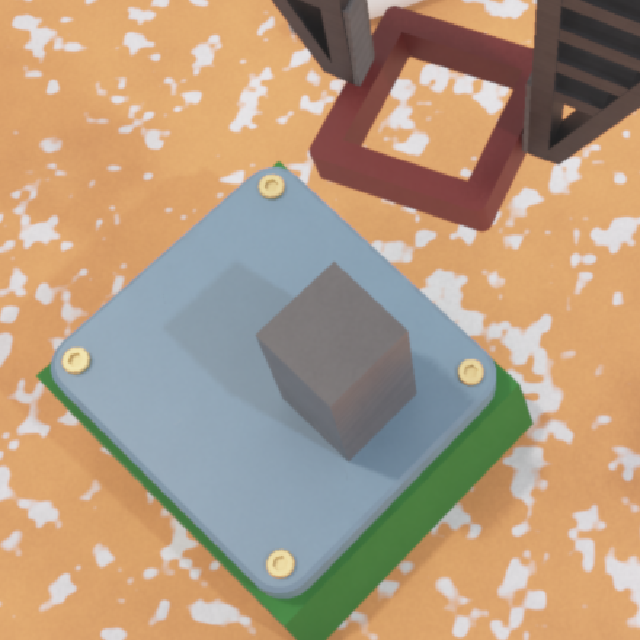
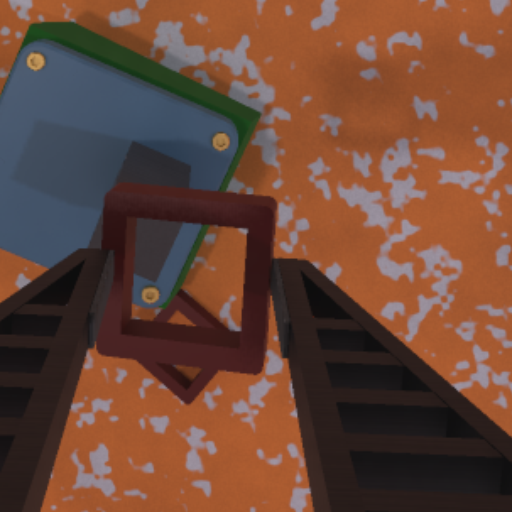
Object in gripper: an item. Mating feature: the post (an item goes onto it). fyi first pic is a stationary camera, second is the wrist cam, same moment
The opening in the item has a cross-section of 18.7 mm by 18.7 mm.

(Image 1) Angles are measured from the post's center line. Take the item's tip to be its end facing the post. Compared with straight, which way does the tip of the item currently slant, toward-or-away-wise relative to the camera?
Toward the camera
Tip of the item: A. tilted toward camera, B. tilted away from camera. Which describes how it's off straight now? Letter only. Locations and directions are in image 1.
A
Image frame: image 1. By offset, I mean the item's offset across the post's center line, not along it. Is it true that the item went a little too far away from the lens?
Yes
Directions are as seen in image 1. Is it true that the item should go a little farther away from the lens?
No
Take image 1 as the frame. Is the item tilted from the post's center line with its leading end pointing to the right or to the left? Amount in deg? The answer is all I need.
right, 6°
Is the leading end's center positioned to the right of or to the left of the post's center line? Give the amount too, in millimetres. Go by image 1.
right, 21 mm
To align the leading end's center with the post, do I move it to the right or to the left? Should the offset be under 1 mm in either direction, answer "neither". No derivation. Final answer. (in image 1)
left
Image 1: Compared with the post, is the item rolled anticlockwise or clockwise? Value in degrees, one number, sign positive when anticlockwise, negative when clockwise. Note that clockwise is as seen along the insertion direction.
21
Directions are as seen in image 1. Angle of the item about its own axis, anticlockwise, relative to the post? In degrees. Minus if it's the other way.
21
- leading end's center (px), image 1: (440, 128)
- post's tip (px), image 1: (332, 332)
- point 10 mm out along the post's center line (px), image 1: (327, 315)
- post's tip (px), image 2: (135, 234)
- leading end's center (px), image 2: (190, 268)
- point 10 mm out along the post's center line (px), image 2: (131, 250)
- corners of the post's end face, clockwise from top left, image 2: (115, 185), (186, 215), (155, 282), (85, 253)
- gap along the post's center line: 63 mm
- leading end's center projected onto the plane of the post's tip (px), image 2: (197, 163)
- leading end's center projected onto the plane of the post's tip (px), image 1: (448, 270)
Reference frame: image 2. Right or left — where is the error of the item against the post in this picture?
Right
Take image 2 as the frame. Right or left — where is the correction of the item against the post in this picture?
Left
